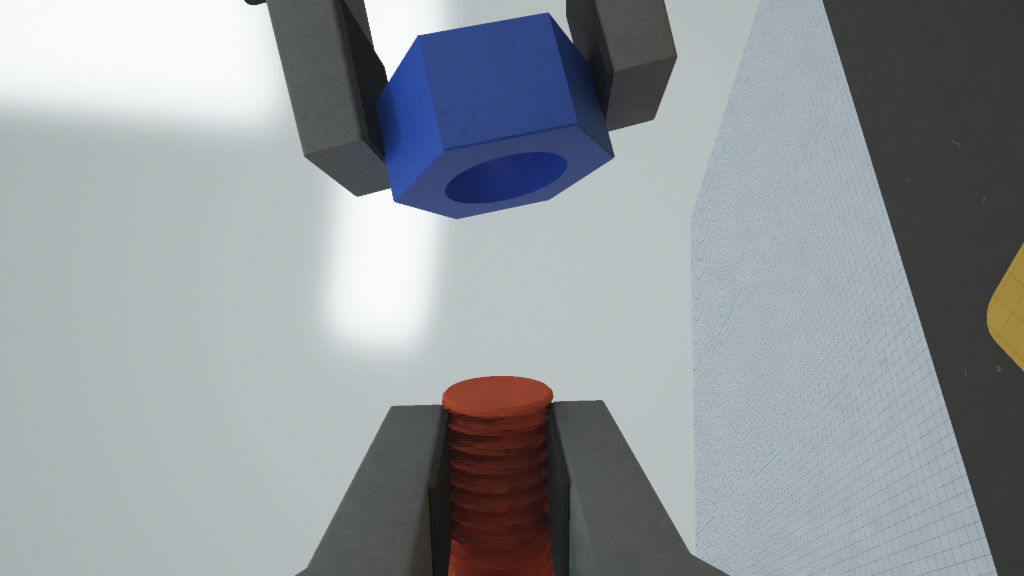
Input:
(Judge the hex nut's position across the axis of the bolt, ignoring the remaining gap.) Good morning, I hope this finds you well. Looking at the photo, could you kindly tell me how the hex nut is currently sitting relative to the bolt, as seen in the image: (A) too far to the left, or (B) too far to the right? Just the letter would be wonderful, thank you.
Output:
B

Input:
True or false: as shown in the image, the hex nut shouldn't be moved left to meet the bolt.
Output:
False

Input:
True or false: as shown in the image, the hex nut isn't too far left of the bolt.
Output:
True

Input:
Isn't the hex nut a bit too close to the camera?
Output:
Yes

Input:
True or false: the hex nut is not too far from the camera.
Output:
True

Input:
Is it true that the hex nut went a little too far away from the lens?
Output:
No

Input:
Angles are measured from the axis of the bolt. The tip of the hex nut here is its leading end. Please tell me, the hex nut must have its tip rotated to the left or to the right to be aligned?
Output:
To the left.

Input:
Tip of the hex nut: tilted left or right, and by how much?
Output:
Right by 12°

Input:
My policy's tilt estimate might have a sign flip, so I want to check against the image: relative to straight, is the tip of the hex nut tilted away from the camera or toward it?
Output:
The tip is tilted toward the camera.
